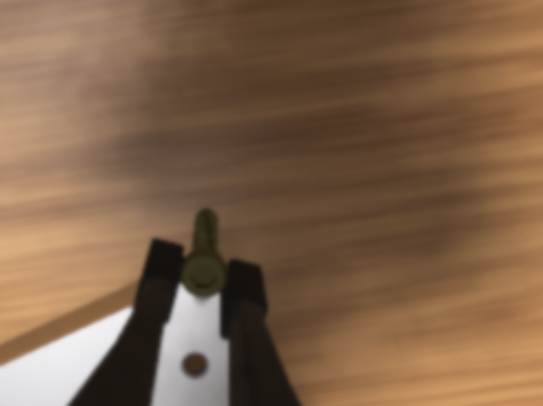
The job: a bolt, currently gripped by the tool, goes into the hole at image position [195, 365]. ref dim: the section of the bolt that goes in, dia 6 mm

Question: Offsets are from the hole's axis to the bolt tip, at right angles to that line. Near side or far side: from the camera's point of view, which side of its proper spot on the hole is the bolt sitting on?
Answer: Near side
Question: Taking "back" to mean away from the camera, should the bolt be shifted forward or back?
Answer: back
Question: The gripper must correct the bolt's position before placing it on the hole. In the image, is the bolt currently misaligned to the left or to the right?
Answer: To the right
